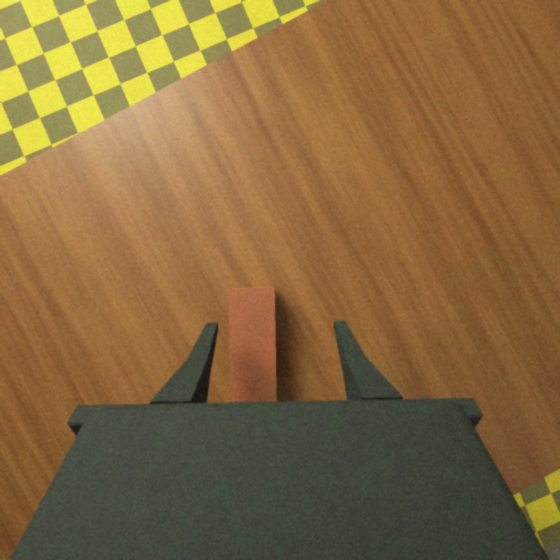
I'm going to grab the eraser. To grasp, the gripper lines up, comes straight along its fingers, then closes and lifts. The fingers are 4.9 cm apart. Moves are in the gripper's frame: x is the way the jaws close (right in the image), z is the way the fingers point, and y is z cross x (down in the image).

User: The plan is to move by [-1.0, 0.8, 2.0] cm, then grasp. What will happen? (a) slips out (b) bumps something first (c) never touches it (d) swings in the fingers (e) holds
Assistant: e

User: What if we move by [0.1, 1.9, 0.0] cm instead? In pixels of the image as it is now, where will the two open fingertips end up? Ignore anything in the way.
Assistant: [225, 356] and [332, 354]
